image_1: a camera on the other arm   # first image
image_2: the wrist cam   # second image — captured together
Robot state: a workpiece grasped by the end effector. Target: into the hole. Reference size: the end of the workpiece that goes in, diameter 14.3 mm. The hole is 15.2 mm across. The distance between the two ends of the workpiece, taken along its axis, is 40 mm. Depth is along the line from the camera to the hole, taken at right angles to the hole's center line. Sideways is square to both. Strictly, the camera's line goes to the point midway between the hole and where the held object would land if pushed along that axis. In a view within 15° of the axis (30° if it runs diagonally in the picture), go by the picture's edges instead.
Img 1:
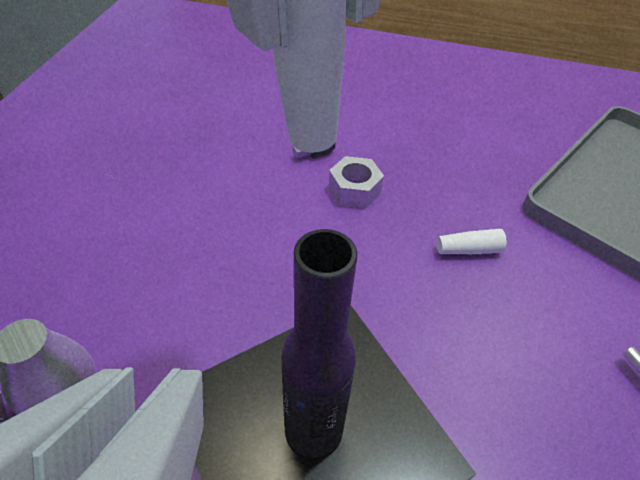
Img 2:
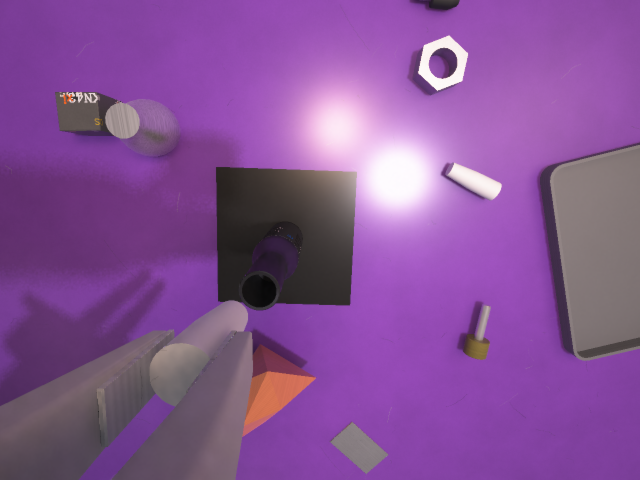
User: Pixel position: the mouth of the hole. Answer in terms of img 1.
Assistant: (325, 251)
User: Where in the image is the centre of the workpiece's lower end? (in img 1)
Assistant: (313, 137)
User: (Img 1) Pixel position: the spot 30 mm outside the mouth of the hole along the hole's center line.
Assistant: (330, 172)
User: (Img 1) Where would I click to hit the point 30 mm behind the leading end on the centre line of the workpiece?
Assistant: (306, 6)
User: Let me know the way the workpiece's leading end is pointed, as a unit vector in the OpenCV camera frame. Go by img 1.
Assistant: [0.03, 0.67, 0.74]
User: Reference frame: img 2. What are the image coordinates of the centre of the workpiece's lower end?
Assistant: (232, 316)
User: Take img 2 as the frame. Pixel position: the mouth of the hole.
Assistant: (259, 291)
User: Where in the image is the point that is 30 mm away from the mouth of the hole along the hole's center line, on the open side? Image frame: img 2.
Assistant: (246, 317)
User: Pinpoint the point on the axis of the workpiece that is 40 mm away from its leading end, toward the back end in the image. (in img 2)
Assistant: (182, 375)
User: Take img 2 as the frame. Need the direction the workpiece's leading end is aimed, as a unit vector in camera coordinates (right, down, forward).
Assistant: [0.03, -0.12, 0.99]
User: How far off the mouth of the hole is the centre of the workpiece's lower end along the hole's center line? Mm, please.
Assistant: 38.9 mm
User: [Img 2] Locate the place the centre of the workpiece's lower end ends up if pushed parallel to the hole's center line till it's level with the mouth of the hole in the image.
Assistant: (252, 282)
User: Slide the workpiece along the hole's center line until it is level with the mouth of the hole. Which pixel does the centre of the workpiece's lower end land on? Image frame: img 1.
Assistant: (309, 246)
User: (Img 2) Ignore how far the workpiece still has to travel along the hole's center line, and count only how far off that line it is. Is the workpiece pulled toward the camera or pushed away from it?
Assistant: pulled
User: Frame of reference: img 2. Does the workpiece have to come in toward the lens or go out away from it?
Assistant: out
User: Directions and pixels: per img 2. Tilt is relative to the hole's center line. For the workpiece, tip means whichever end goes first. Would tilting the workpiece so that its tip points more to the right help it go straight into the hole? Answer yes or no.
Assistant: no
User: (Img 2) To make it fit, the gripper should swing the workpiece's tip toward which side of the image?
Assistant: Left
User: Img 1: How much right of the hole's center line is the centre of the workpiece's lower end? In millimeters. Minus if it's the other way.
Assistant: -4.6
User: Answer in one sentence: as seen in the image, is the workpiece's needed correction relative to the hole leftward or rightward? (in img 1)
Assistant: Its needed correction is rightward.
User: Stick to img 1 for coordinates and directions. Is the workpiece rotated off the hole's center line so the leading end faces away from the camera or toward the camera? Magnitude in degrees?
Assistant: Toward, 1 degree
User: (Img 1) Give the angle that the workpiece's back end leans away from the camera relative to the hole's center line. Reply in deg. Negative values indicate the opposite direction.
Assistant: 1
